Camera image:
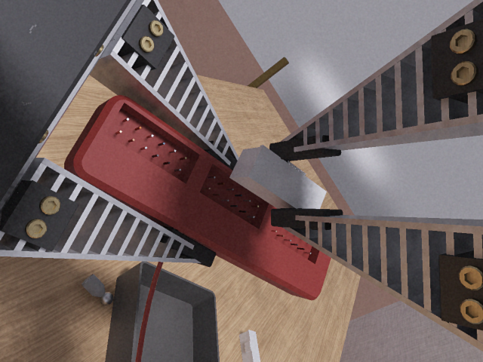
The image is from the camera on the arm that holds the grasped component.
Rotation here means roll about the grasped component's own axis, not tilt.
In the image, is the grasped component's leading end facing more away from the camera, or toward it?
away
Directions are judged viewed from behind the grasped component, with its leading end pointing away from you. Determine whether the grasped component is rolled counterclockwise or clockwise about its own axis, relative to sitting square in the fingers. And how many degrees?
clockwise, 29 deg
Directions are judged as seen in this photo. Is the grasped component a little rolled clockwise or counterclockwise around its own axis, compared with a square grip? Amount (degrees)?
clockwise, 29 deg
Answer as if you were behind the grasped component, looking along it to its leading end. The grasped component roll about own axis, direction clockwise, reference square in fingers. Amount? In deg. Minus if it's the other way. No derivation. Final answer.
29
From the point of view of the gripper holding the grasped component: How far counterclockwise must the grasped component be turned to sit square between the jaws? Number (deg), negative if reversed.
29
